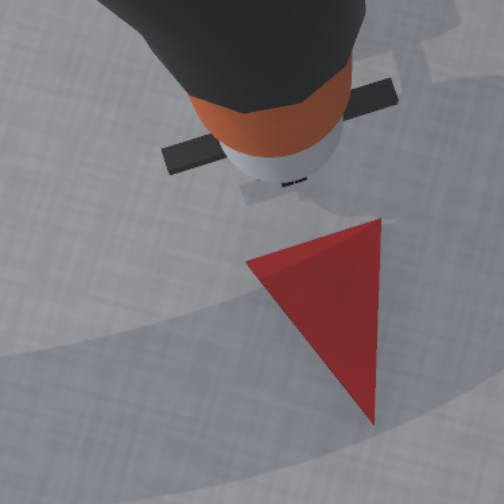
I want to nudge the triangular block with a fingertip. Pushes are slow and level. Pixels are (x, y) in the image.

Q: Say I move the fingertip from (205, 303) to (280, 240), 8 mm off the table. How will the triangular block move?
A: It slides, and turns clockwise by about 25° (seen from above).
